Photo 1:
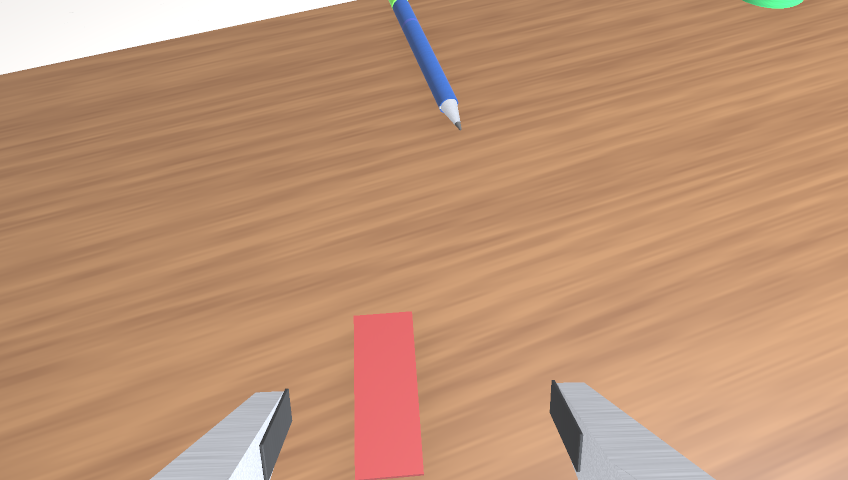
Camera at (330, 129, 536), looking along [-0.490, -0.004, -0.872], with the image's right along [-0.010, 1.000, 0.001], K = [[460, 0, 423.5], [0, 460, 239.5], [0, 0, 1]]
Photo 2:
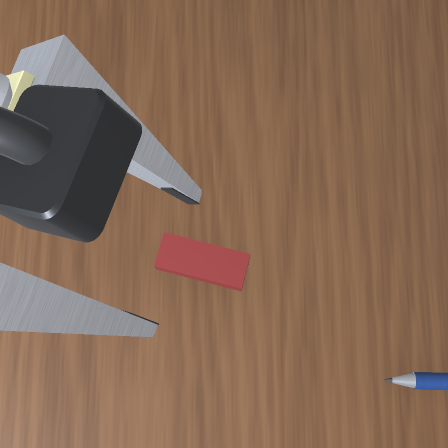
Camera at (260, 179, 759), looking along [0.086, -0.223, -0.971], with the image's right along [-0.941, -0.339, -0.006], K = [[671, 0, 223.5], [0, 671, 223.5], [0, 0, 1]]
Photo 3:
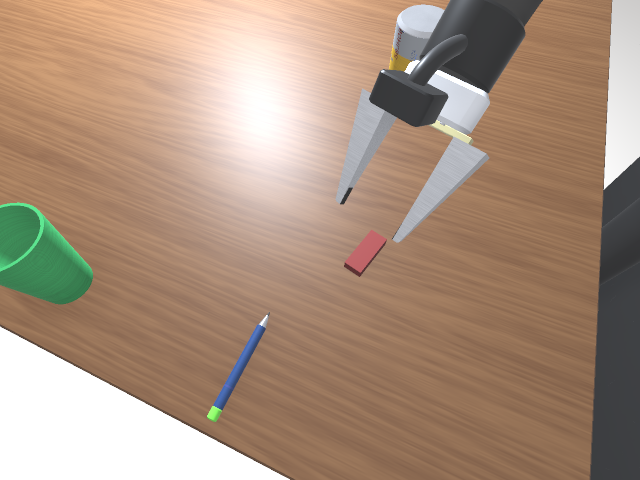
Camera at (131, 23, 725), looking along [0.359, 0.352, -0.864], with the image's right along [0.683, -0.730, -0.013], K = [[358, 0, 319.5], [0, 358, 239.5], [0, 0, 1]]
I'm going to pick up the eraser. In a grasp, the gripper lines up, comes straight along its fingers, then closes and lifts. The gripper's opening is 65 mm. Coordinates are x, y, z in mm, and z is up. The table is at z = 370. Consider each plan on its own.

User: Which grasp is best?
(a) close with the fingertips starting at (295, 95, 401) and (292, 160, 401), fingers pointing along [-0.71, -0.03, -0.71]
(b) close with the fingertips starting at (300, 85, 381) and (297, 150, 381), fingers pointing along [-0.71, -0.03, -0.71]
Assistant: (b)

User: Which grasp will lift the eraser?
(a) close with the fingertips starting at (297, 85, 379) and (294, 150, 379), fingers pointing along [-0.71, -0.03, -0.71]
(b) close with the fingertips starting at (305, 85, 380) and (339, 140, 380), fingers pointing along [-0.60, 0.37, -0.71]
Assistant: (a)

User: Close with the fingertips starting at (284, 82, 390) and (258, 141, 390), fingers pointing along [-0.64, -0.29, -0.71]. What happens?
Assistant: The fingers miss it, and close on air.

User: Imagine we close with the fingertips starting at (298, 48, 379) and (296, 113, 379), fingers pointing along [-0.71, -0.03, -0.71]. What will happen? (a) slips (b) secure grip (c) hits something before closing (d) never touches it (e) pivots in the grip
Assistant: c

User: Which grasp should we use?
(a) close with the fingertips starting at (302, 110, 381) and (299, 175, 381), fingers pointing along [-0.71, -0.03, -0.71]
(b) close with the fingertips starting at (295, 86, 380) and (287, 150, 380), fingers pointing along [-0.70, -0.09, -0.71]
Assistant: (b)

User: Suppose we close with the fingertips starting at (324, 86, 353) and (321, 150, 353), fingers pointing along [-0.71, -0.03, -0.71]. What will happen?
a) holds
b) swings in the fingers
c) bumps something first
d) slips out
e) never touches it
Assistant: c

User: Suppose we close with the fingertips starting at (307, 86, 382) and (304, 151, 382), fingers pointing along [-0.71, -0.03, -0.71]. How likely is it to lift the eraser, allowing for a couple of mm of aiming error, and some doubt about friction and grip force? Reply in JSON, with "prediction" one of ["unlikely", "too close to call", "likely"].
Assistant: {"prediction": "too close to call"}
